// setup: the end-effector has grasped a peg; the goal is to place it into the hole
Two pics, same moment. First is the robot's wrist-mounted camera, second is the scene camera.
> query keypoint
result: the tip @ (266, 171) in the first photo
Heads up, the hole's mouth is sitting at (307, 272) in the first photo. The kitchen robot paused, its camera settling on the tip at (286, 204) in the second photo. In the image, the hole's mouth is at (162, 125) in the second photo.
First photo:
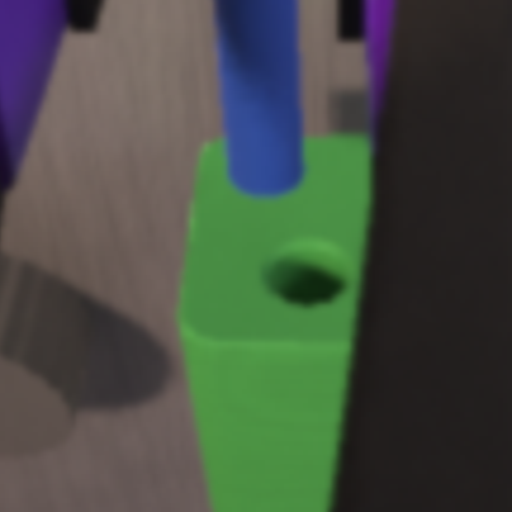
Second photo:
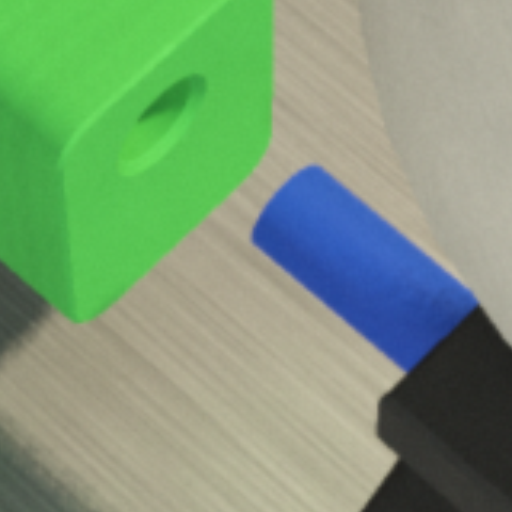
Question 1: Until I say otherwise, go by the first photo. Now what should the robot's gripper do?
Shift the peg 4 mm right and 9 mm towards the camera. Then push it straight in.
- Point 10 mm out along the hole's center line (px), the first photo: (305, 223)
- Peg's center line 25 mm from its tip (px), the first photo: (256, 25)
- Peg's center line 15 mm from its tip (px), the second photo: (403, 303)
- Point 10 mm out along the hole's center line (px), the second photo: (239, 190)
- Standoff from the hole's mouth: 11 mm
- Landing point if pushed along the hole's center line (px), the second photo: (200, 133)
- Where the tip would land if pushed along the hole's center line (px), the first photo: (270, 226)
